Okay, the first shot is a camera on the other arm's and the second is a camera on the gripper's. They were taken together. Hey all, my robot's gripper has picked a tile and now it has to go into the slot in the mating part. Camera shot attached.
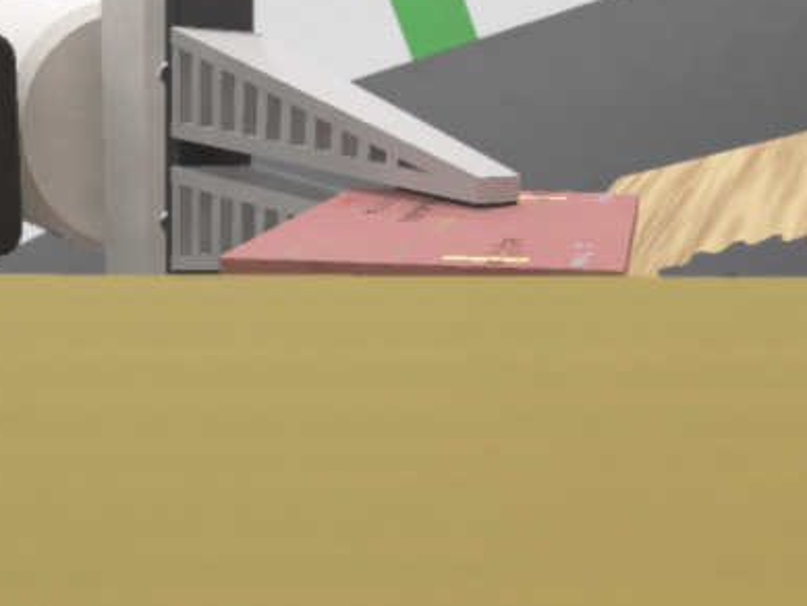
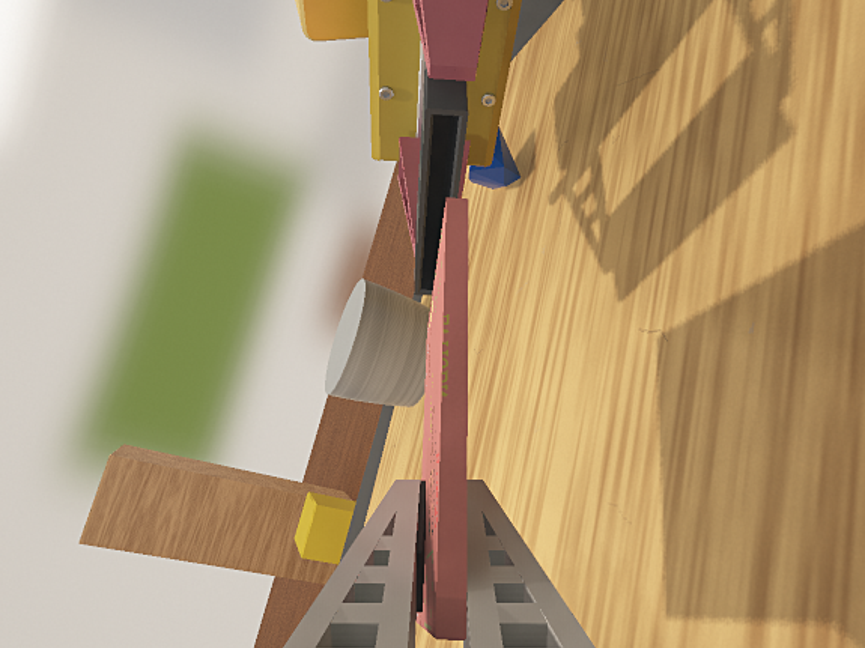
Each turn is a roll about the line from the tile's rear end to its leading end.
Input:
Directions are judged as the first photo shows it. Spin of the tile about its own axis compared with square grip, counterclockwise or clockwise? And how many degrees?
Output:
Counterclockwise, 4°
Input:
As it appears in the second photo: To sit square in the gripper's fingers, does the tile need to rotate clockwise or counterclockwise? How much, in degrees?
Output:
Counterclockwise, 4°
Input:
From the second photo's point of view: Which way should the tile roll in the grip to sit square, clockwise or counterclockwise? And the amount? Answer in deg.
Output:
Counterclockwise, 4°
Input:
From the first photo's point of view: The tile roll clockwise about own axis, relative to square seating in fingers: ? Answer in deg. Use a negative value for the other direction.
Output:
-4
